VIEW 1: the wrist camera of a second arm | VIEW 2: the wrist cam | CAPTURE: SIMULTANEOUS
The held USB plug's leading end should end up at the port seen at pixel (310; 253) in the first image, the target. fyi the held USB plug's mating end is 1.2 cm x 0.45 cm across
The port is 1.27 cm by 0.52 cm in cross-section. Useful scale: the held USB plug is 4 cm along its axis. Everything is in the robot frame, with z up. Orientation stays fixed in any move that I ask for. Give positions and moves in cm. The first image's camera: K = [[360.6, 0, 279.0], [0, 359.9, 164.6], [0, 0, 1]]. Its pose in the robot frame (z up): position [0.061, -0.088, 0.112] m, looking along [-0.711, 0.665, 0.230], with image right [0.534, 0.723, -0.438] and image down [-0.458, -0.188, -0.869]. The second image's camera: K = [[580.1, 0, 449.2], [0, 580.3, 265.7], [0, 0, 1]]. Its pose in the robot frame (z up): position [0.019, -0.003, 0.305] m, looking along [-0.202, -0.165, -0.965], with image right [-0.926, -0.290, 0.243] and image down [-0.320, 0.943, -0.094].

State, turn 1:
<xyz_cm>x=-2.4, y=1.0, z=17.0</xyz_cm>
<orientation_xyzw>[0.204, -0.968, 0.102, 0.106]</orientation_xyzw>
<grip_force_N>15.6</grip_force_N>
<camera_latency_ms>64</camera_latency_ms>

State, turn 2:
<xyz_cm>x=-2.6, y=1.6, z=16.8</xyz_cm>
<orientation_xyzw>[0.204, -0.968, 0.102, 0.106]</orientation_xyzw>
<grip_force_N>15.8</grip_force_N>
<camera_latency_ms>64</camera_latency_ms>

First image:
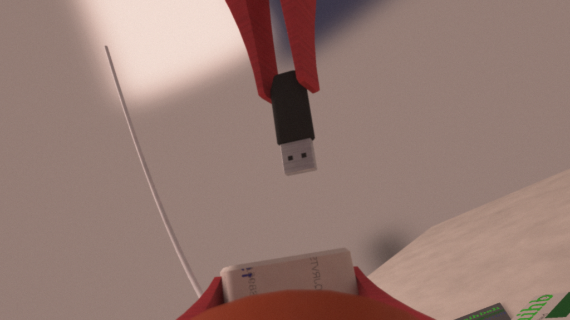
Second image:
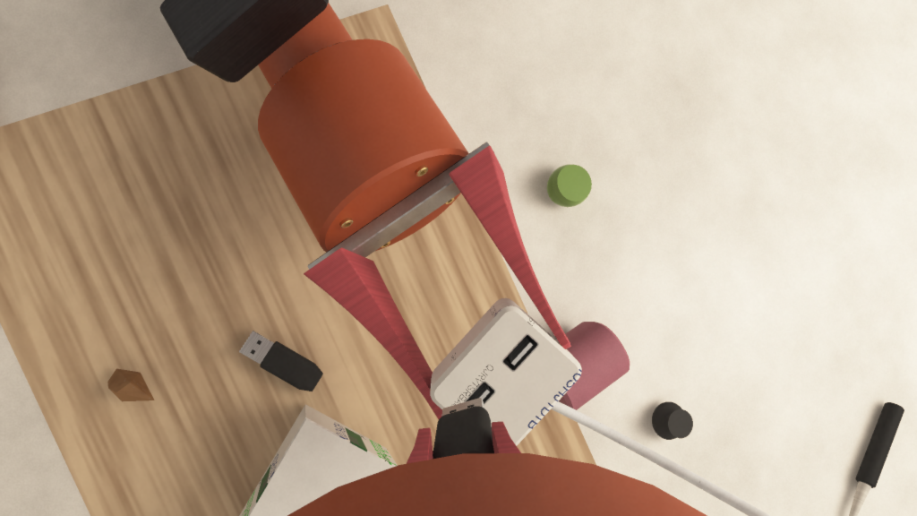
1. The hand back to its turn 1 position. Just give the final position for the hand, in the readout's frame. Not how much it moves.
x=-2.4, y=1.0, z=17.0
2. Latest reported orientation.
[0.204, -0.968, 0.102, 0.106]
